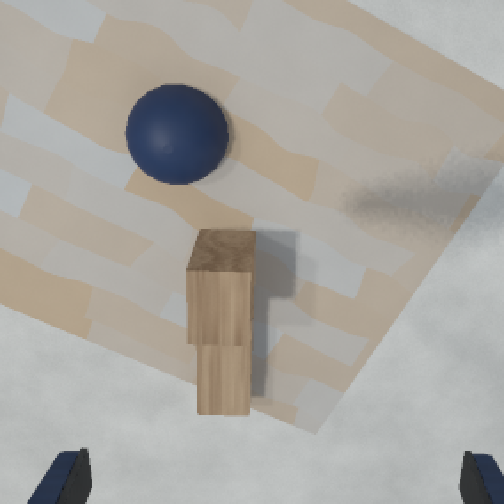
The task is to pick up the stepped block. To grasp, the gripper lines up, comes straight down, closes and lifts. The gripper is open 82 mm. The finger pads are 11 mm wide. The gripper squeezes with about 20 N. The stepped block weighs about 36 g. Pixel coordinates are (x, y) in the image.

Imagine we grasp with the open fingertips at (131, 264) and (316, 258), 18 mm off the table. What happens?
It's held firmly, and lifts cleanly.
